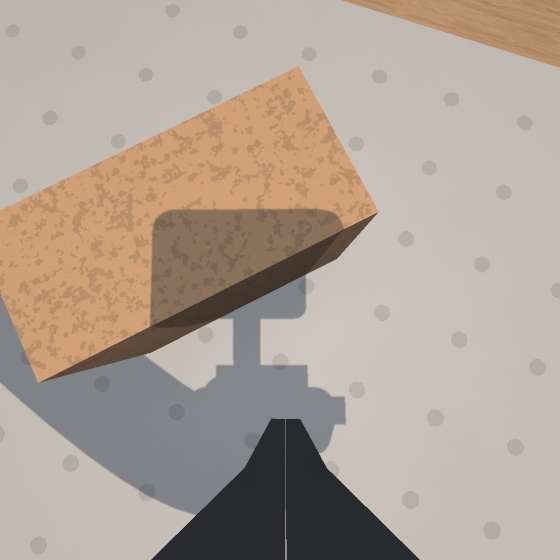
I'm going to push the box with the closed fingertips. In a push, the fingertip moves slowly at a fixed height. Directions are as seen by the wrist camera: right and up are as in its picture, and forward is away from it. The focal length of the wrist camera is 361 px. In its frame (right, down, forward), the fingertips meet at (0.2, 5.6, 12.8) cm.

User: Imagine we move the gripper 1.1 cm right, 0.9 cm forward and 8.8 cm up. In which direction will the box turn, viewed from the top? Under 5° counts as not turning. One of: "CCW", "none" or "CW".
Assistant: CCW

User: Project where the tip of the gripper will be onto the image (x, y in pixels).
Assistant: (313, 195)

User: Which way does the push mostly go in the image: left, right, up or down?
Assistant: up

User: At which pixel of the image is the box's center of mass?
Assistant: (205, 246)
